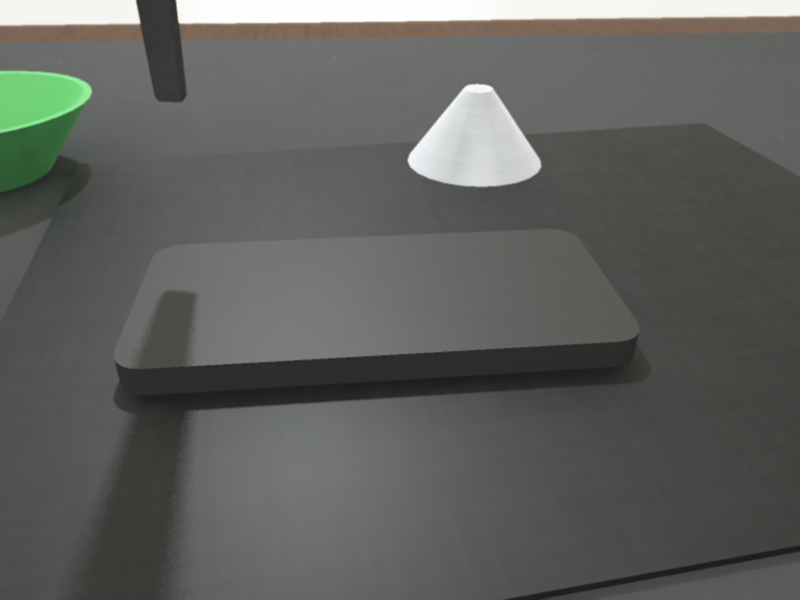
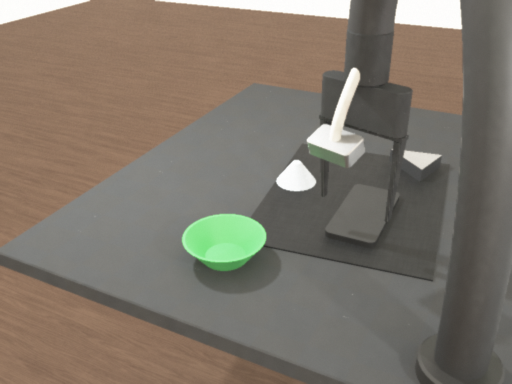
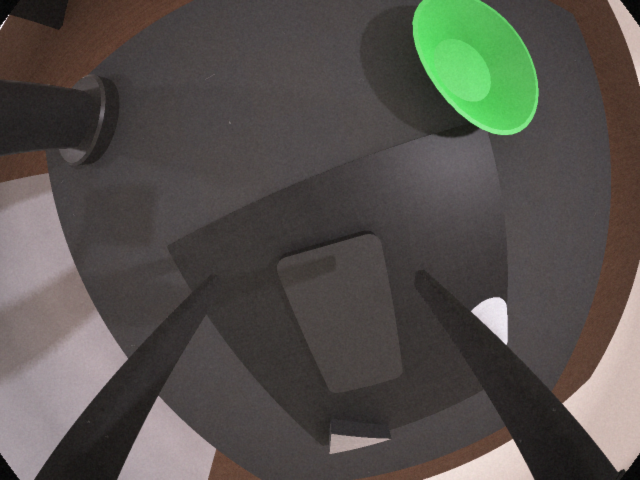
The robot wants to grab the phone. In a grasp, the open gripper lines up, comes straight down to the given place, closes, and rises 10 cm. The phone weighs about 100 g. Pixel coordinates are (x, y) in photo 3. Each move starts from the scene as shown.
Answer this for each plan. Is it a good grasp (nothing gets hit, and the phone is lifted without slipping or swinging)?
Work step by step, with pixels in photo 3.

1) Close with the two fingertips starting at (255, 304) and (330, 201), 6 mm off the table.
Way in: clear.
The fingers overlap it by 4 mm from their tips.
They meet a corner or a slope.
That's too steep for friction to hold.
Answer: No.

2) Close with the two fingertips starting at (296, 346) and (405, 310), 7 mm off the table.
Way in: clear.
The fingers overlap it by 3 mm from their tips.
Width at the pads: 79 mm
Once gripped, the pads press on it about 5° from head-on.
Weight: about 100 g
Center of mass: (350, 329), 1 mm horizontally from the middle of where it's gripped
The pads can hold that.
Answer: Yes.

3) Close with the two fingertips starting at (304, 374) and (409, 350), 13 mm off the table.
Way in: clear.
Between the pads: nothing. They close 3 mm short of it.
Answer: No.

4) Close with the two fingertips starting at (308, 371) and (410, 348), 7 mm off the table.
Way in: clear.
The fingers overlap it by 3 mm from their tips.
Width at the pads: 78 mm
Once gripped, the pads press on it head-on.
Weight: about 100 g
Center of mass: (350, 329), 42 mm horizontally from the middle of where it's gripped
The pads can hold that.
Answer: Yes.

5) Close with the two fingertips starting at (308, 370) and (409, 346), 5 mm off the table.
Way in: clear.
The fingers overlap it by 5 mm from their tips.
Width at the pads: 78 mm
Once gripped, the pads press on it head-on.
Weight: about 100 g
Center of mass: (350, 329), 42 mm horizontally from the middle of where it's gripped
The pads can hold that.
Answer: Yes.

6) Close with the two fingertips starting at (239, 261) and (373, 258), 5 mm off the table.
Way in: a finger hits the phone at (374, 265).
Answer: No.

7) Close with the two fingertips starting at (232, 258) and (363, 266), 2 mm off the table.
Way in: a finger hits the phone at (364, 273).
Answer: No.

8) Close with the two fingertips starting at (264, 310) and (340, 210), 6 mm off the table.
Way in: clear.
The fingers overlap it by 4 mm from their tips.
They meet a corner or a slope.
That's too steep for friction to hold.
Answer: No.
